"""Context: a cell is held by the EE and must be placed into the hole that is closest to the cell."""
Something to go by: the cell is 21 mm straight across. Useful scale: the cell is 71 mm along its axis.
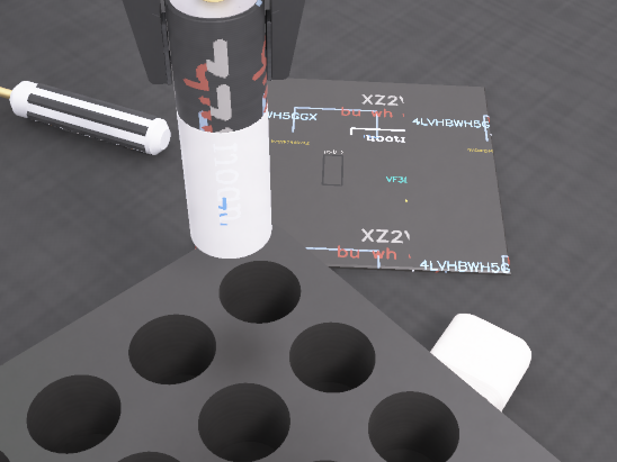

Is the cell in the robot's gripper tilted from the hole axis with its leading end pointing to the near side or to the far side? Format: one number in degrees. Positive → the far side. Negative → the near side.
-2
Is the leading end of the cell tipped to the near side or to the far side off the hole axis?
near side
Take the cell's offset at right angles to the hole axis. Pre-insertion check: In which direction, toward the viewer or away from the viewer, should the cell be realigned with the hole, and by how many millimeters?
Away from the viewer, 1 mm
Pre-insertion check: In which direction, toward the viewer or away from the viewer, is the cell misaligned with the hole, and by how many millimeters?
Toward the viewer, 1 mm
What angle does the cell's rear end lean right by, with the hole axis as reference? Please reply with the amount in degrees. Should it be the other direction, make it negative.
-1
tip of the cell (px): (231, 230)
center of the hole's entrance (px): (260, 291)
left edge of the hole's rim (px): (218, 293)
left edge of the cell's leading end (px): (190, 232)
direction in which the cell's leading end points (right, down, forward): [-0.03, 0.73, 0.69]
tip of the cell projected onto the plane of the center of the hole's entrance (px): (234, 294)
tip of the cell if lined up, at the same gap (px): (258, 227)
